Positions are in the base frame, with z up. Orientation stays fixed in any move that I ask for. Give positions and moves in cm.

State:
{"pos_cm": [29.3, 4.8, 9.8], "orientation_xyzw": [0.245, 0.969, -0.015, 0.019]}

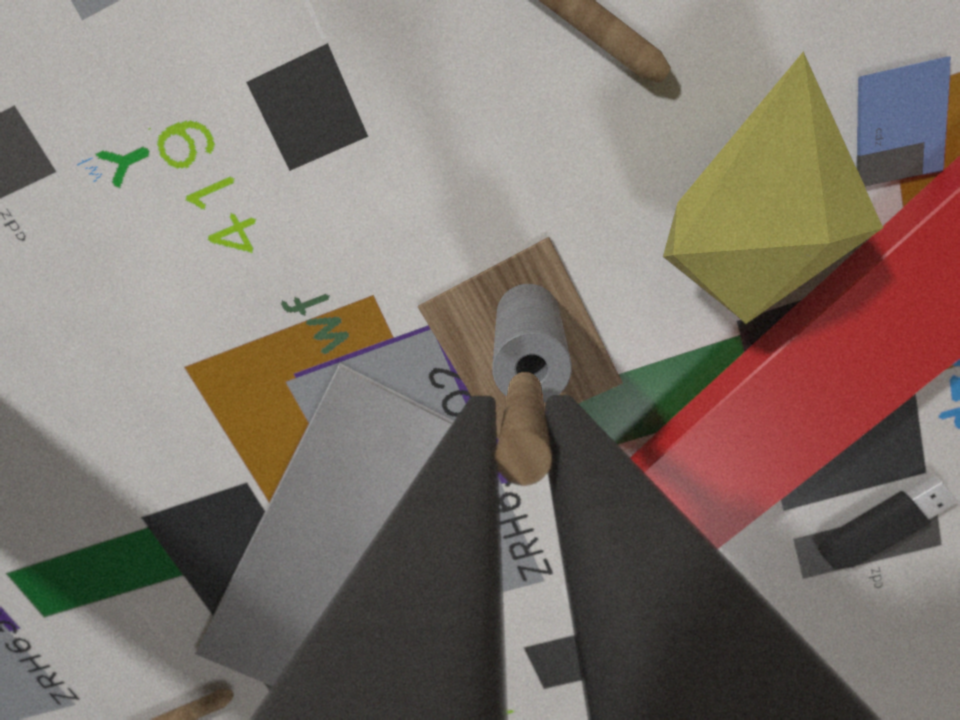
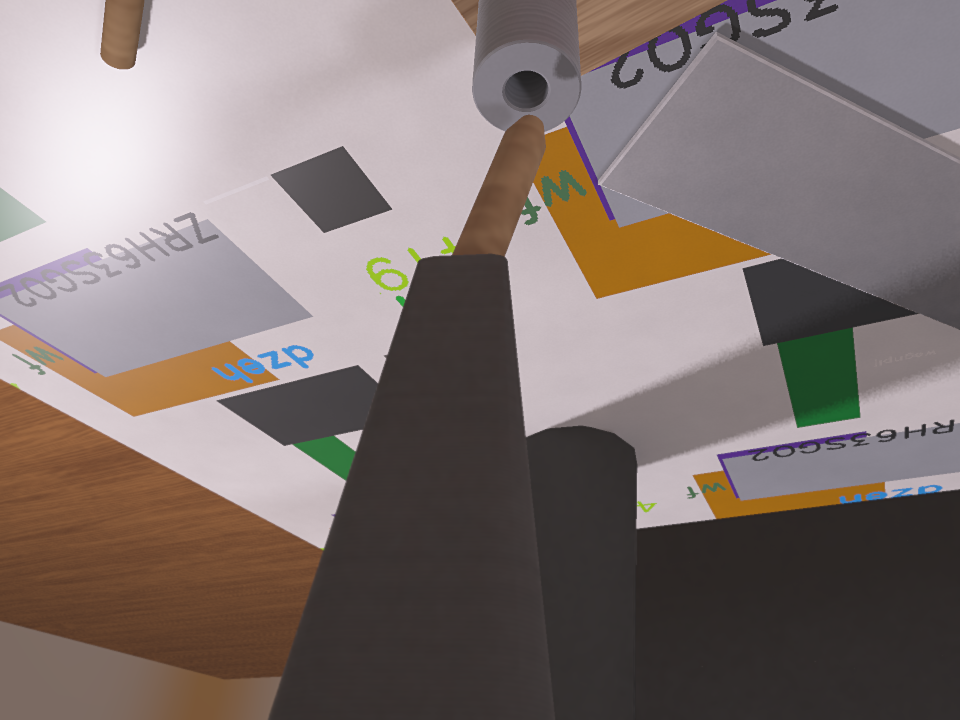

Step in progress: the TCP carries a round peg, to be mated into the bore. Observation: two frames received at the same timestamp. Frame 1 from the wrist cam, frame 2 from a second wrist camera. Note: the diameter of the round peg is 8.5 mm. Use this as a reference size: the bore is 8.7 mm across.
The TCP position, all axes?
[29.3, 4.8, 9.8]
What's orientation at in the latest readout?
[0.245, 0.969, -0.015, 0.019]
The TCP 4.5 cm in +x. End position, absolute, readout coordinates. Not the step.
[33.8, 4.8, 9.8]
